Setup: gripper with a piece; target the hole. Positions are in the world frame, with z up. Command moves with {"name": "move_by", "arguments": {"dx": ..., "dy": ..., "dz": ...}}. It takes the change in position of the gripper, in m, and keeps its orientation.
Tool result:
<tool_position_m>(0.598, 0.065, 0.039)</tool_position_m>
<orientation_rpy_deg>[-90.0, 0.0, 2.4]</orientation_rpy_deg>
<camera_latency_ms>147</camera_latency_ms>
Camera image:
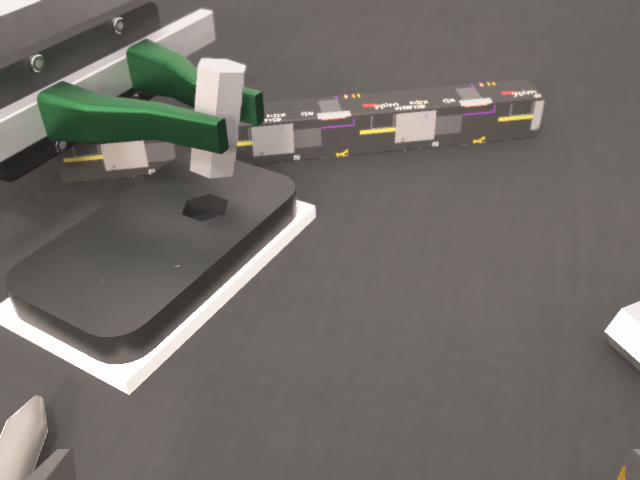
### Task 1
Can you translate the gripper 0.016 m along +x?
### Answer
{"name": "move_by", "arguments": {"dx": 0.016, "dy": 0.000, "dz": 0.000}}

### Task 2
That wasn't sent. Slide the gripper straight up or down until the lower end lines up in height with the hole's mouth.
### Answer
{"name": "move_by", "arguments": {"dx": 0.000, "dy": 0.000, "dz": -0.009}}
